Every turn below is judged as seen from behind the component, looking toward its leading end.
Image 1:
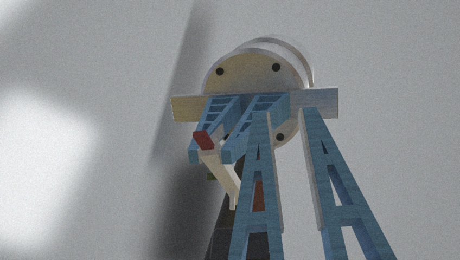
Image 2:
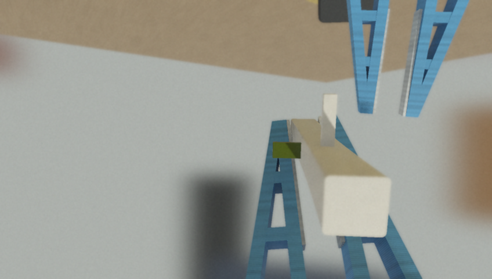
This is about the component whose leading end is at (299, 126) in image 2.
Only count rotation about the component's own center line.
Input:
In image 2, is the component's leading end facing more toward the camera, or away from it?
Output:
Away

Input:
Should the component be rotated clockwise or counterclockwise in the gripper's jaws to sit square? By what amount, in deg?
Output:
Counterclockwise, 7°
